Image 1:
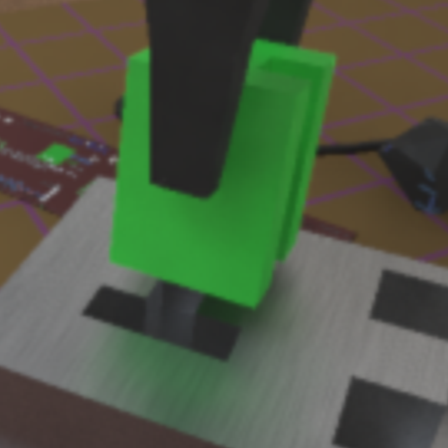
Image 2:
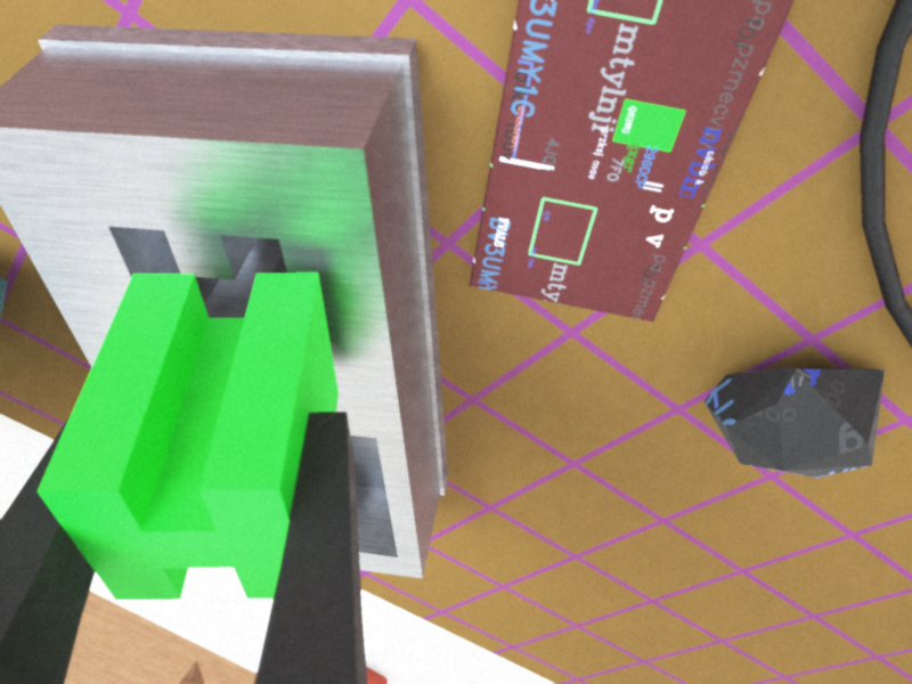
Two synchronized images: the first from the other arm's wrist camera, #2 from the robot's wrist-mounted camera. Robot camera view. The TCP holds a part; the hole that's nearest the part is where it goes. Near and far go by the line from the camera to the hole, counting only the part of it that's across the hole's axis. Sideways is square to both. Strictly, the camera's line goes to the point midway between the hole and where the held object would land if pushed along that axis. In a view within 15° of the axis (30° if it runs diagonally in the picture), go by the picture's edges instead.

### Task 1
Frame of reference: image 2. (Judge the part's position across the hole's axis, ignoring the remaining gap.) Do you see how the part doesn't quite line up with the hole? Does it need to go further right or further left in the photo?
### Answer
It needs to go further left.
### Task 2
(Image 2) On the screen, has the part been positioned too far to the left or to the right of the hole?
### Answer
It has been positioned too far to the right.
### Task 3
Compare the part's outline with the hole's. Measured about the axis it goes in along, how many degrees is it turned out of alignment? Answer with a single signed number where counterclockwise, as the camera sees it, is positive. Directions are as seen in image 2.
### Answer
-2 degrees
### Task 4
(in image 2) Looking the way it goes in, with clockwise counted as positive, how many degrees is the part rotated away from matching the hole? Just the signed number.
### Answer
+2
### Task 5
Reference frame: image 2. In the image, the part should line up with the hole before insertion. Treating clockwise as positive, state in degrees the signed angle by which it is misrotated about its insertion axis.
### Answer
+2°
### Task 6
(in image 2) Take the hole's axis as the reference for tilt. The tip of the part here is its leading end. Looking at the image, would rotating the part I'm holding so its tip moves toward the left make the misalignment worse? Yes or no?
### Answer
Yes
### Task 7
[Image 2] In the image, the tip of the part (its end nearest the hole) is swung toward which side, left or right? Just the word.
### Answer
left
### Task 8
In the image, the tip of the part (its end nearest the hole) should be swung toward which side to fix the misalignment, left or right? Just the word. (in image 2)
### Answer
right
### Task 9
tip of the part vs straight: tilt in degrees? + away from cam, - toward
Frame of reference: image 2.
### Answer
+5°
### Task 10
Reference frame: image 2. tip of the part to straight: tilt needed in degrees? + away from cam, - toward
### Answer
-5°
